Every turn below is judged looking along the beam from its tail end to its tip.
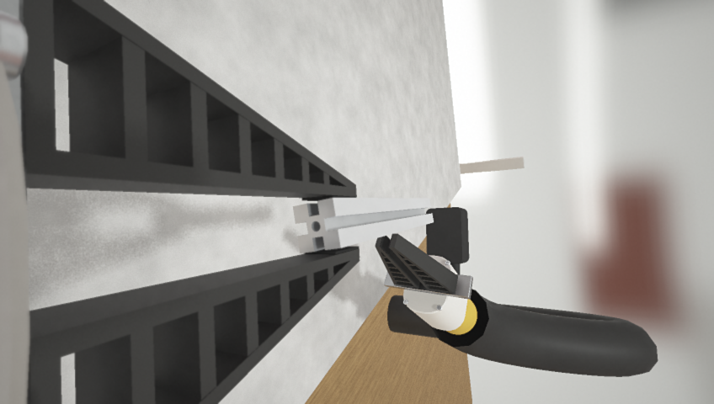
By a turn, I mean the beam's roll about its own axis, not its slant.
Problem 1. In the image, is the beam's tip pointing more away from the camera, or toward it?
away
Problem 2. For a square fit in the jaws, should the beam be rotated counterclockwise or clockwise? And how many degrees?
7° clockwise
